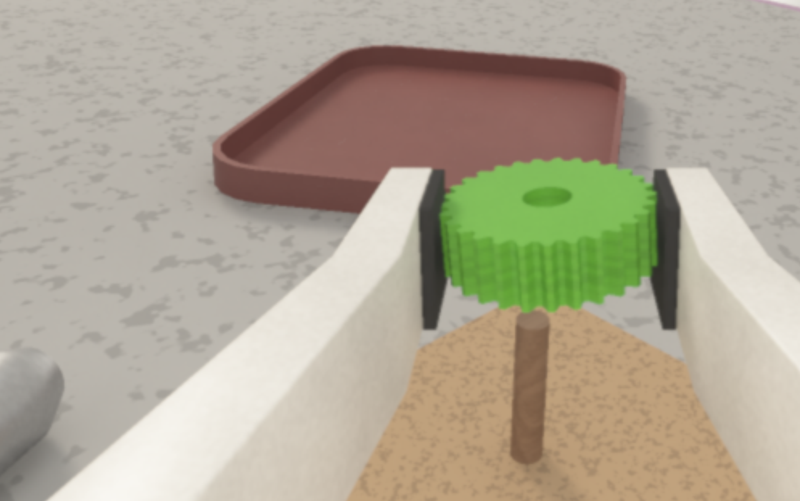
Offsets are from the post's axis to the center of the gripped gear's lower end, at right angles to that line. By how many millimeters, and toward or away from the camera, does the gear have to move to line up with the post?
12 mm away from the camera.
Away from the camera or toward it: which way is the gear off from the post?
toward
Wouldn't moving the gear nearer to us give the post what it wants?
No
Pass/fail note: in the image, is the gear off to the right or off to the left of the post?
Off to the right
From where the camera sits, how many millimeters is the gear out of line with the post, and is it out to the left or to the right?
2 mm, to the right
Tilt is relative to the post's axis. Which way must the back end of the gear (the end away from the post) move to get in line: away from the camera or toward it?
Toward it
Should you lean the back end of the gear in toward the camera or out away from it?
toward
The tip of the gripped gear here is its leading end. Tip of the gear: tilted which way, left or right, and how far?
6.2° to the right
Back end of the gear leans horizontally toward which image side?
Left
